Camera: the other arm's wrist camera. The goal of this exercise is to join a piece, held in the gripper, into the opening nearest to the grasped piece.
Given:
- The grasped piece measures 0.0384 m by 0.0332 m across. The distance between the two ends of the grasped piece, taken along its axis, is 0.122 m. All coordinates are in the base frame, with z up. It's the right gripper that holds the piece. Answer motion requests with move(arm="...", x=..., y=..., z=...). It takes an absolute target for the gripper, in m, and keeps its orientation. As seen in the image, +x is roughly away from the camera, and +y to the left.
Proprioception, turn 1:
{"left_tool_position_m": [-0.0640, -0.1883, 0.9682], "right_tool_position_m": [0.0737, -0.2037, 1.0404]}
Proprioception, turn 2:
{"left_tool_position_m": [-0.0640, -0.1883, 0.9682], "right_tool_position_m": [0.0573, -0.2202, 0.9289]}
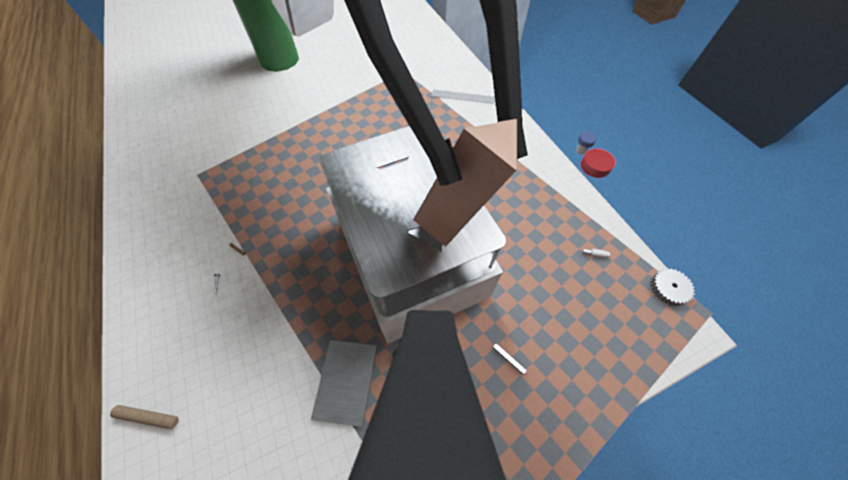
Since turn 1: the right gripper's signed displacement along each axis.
[-0.0164, -0.0165, -0.1115]
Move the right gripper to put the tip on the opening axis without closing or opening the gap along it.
move(arm="right", x=0.0553, y=-0.2159, z=0.9289)
